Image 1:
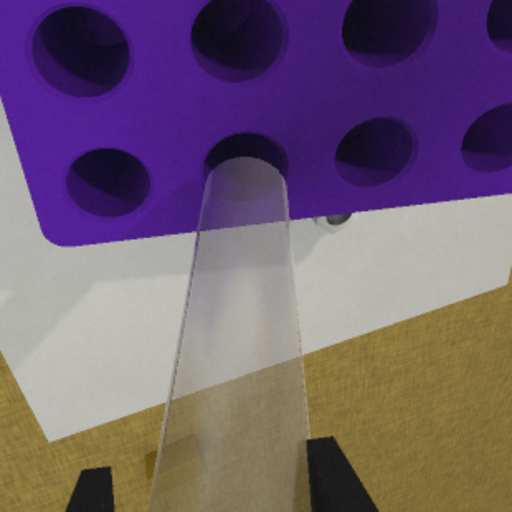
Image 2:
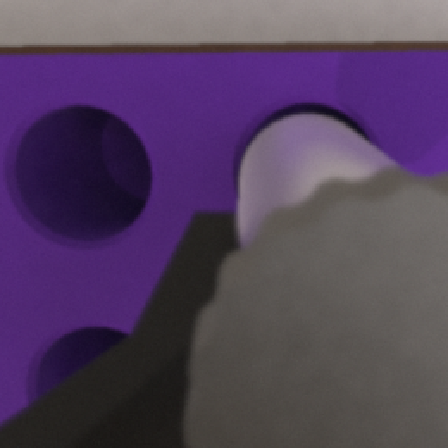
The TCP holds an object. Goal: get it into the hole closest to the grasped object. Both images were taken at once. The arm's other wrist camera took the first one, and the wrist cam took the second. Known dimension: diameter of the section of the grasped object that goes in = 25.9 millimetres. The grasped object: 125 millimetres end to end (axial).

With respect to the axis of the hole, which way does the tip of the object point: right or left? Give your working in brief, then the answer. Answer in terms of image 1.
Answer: Tip at [245, 190]
50 mm back along its center line: [240, 323]
If it were straight, that would be at [282, 322]
The difference has a component of 40.9 px left
At about 4.53 px/mm, that's 40.9 / 4.53 = 9.0 mm
Its tail end leans asin(9.0 / 50) = 10° that way, so its tip points right
Answer: right
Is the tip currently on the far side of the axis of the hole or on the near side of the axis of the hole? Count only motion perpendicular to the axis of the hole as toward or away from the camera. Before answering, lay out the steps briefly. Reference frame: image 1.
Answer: Tip at [245, 190], hole at [244, 171]
Gap along the axis ≈ 11.5 mm
Pushed straight in, it lands at [240, 170]
Its miss has a component of 1.7 px to the near side
Scale that way ≈ 2.44 px/mm
Offset = 1.7 / 2.44 = 0.7 mm
Answer: near side
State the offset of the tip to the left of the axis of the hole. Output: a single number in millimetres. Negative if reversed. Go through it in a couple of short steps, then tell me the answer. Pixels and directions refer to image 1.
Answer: Tip at [245, 190], hole at [244, 171]
Gap along the axis ≈ 11.5 mm
Pushed straight in, it lands at [240, 170]
Its miss has a component of 3.4 px left
Scale that way ≈ 2.92 px/mm
Offset = 3.4 / 2.92 = 1.2 mm
Answer: 1.2
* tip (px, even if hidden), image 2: [308, 182]
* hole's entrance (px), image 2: [309, 172]
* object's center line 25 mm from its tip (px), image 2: [318, 201]
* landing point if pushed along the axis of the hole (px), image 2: [315, 174]
